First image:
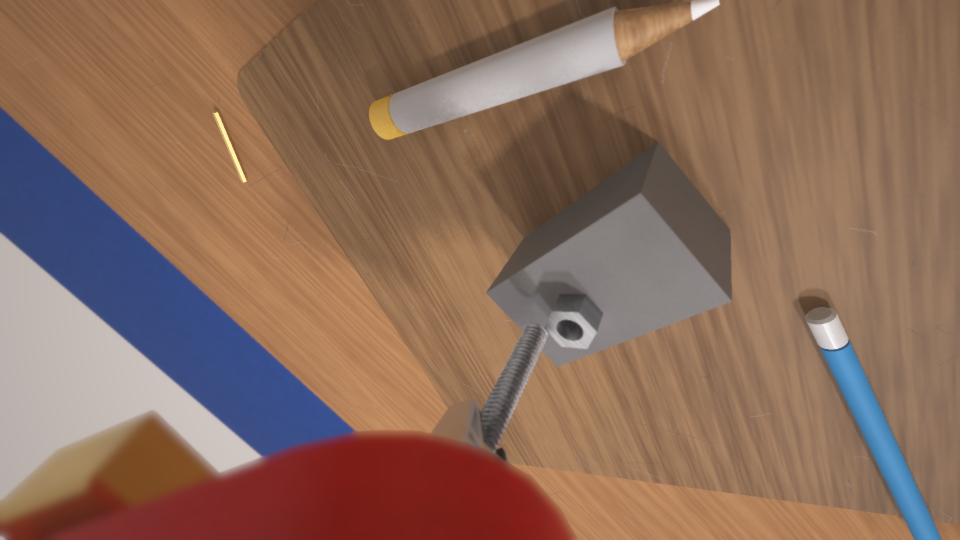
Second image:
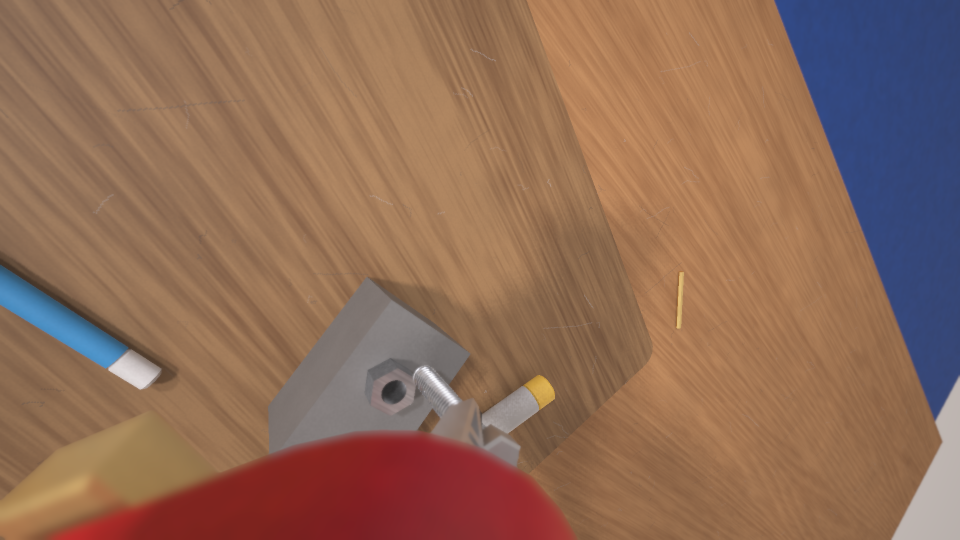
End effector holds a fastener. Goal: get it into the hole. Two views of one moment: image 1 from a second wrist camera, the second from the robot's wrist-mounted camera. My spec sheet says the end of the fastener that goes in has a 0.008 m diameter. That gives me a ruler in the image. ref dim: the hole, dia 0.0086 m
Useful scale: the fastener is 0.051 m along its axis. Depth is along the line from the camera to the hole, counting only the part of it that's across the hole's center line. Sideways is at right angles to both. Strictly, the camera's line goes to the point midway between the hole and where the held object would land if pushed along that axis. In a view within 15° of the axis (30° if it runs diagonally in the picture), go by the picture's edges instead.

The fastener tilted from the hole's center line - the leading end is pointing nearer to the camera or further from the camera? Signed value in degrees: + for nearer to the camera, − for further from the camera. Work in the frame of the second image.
0
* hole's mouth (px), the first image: (569, 330)
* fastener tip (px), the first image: (536, 332)
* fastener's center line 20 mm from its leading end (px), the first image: (513, 378)
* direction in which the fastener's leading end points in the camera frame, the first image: [0.42, -0.55, 0.72]
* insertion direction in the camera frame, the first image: [0.42, -0.55, 0.72]
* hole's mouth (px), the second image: (394, 392)
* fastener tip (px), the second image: (423, 375)
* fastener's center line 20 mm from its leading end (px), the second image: (446, 403)
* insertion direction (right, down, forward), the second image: [-0.45, -0.19, 0.87]
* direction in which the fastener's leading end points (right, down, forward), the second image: [-0.45, -0.19, 0.87]
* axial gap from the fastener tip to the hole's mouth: 1.1 mm
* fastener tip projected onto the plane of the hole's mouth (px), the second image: (422, 374)
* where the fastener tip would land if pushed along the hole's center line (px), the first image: (537, 329)
